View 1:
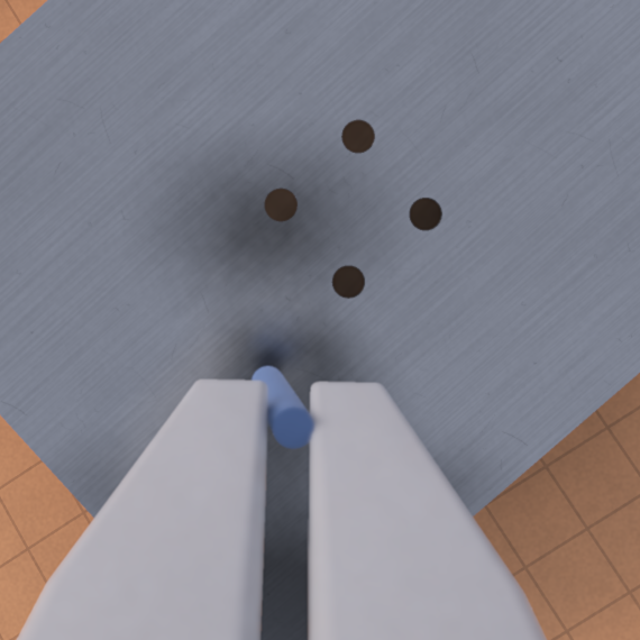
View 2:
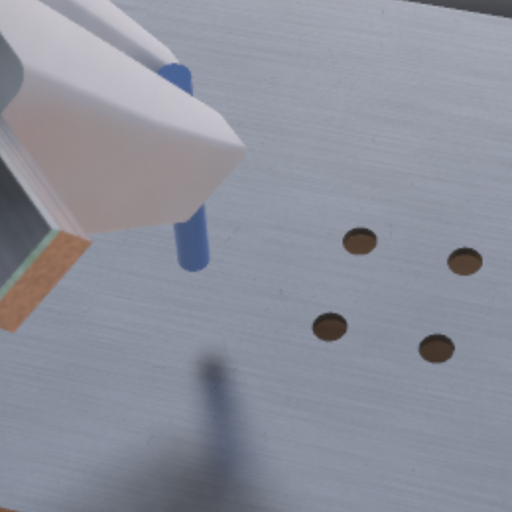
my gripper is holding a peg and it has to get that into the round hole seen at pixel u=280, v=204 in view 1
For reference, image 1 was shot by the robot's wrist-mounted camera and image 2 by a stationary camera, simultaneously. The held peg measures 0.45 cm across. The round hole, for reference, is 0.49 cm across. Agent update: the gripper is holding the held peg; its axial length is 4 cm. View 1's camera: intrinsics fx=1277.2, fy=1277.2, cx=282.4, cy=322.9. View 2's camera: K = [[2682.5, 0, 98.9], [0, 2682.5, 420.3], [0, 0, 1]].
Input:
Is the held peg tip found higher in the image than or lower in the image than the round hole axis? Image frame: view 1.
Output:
lower

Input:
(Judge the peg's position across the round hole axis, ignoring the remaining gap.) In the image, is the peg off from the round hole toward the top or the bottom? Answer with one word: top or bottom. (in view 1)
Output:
bottom

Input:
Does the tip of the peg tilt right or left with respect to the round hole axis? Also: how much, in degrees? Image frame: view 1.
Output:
4° left

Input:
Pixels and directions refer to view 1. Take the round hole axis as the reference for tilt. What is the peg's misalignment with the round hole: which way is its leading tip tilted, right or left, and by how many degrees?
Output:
Left, 4 degrees

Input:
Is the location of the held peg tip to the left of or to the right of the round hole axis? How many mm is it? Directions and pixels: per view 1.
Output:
2 mm left

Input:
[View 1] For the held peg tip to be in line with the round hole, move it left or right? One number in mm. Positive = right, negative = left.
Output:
2

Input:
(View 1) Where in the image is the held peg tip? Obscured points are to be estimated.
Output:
(267, 382)

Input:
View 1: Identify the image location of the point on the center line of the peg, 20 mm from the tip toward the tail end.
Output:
(279, 401)

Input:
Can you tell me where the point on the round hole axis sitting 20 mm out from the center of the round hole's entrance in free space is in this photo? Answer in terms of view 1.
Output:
(282, 202)

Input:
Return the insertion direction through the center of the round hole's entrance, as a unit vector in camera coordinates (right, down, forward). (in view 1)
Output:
[-0.01, -0.08, 1.00]

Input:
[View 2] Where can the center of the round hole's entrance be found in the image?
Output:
(359, 241)

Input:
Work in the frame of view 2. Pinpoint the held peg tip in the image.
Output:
(193, 257)

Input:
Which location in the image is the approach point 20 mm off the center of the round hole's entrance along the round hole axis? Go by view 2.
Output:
(353, 152)

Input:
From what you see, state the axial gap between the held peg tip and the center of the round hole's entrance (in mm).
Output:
13

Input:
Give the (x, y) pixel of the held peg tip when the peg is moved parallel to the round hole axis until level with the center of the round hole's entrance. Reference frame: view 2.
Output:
(203, 313)

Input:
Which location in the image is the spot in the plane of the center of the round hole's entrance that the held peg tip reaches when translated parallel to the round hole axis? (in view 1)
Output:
(267, 371)
